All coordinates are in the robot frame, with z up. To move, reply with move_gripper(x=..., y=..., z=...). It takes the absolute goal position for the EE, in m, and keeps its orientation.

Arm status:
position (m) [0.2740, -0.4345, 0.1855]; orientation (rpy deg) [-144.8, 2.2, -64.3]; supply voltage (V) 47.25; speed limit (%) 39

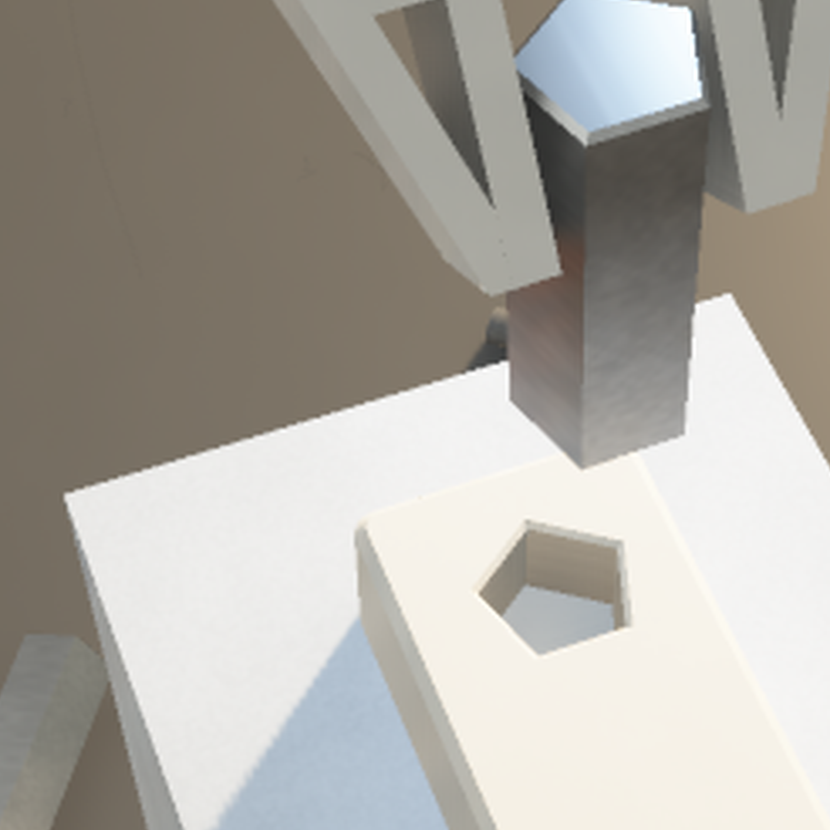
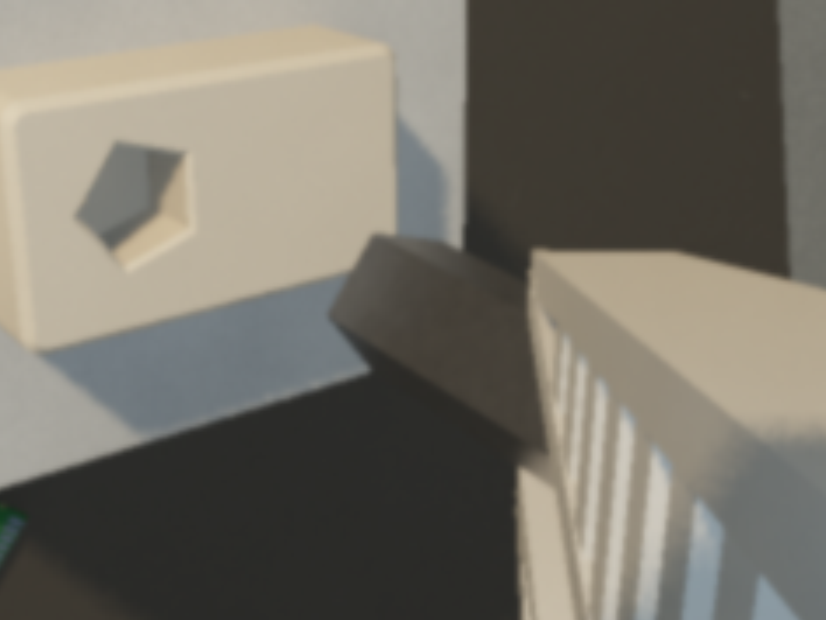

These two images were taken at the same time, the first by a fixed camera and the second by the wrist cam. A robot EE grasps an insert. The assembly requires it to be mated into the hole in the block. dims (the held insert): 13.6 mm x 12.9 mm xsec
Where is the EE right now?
[0.2740, -0.4345, 0.1855]
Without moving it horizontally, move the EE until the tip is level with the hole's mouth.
move_gripper(x=0.2740, y=-0.4345, z=0.1489)
